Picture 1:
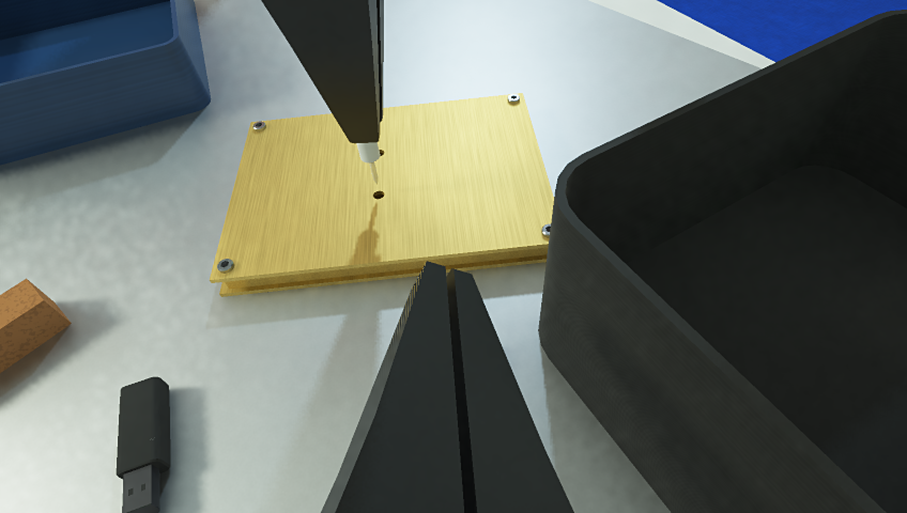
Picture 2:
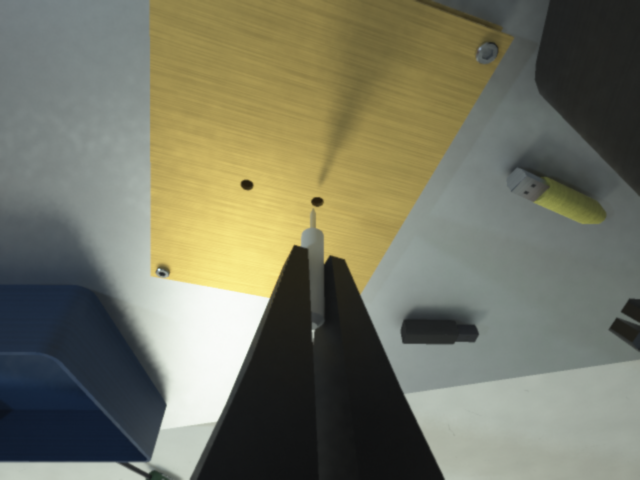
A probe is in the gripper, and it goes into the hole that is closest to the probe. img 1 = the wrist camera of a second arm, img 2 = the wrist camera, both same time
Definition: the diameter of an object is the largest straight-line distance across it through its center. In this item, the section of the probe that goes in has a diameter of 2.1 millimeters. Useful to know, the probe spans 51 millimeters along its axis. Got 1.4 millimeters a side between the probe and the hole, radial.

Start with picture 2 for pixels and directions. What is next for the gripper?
Move the probe 1.5 mm right. Then slide it straight in.
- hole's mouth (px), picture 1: x=378, y=194
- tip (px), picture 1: x=377, y=184
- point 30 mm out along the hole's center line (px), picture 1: x=364, y=137
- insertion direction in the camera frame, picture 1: [0.07, 0.63, 0.77]
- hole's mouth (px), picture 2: x=317, y=201
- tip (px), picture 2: x=313, y=208
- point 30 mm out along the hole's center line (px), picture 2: x=316, y=259
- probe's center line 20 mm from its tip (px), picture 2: x=312, y=246
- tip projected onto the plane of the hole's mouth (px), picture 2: x=313, y=200
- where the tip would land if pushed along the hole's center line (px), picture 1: x=379, y=192
